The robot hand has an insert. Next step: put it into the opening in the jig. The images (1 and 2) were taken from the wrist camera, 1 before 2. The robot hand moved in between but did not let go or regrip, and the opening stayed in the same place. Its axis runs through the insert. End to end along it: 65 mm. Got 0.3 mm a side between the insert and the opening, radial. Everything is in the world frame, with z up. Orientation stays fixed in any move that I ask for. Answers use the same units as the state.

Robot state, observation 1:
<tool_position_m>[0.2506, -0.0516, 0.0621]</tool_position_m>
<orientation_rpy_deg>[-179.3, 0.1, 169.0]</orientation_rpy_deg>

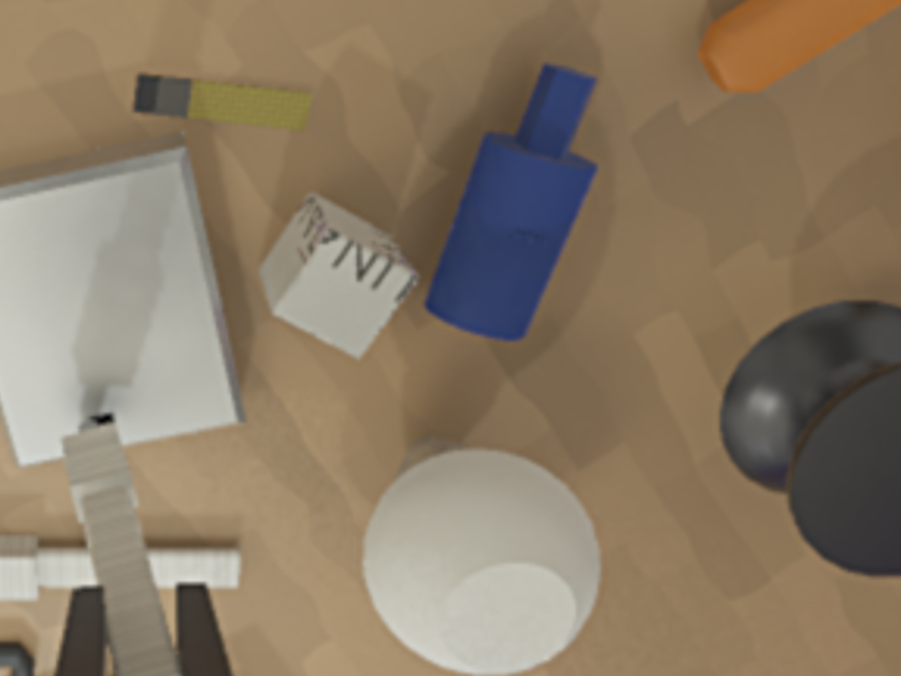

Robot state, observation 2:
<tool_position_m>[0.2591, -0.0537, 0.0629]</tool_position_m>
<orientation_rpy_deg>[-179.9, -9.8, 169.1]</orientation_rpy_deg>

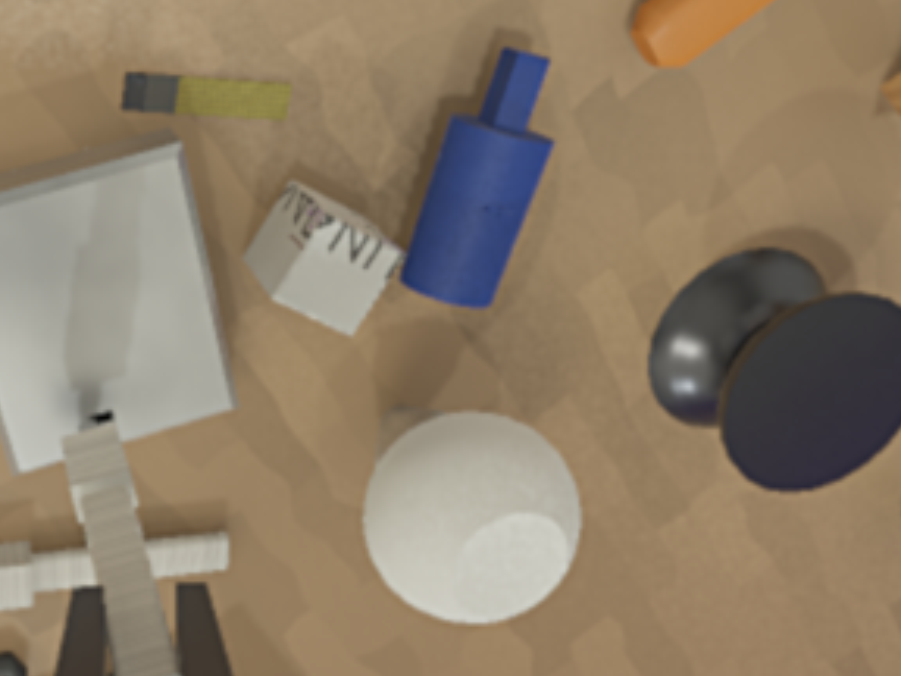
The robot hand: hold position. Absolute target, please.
[0.2591, -0.0537, 0.0629]

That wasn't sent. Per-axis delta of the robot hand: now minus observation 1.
[0.0085, -0.0021, 0.0008]

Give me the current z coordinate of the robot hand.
0.0629 m
